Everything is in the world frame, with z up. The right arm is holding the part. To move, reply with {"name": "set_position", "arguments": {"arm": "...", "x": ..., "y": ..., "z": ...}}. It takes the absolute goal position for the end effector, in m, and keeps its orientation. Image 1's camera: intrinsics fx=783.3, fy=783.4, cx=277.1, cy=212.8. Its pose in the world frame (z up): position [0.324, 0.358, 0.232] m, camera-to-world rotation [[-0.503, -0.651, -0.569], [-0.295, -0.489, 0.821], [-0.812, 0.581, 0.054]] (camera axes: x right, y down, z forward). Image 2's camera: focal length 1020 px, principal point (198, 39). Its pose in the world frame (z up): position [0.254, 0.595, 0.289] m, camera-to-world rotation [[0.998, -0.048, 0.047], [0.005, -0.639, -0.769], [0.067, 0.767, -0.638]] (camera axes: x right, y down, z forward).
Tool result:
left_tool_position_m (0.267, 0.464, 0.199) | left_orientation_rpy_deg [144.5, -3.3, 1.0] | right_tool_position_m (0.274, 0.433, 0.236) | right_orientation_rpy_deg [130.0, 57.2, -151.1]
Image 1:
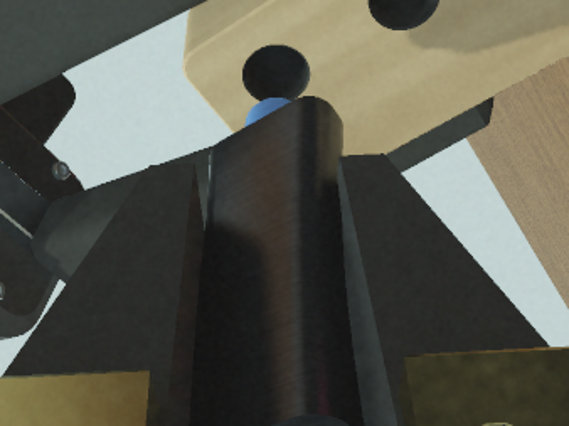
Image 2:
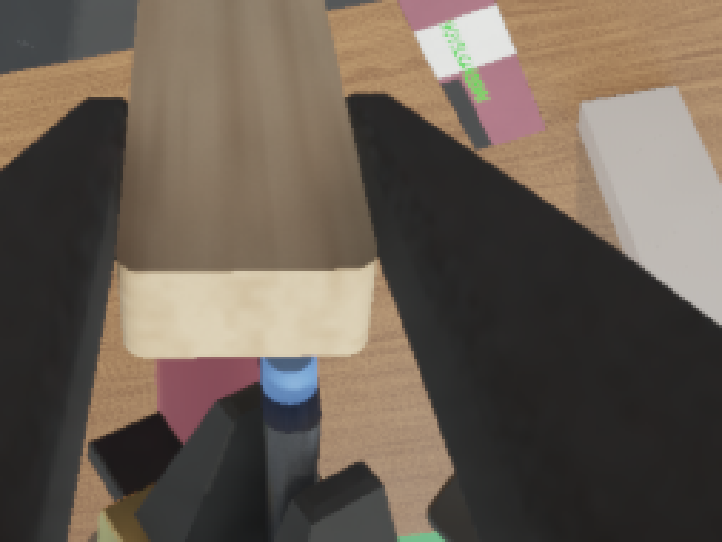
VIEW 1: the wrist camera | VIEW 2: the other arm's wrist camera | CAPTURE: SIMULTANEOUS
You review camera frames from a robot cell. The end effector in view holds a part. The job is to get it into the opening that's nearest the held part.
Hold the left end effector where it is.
{"name": "set_position", "arguments": {"arm": "left", "x": 0.267, "y": 0.464, "z": 0.199}}
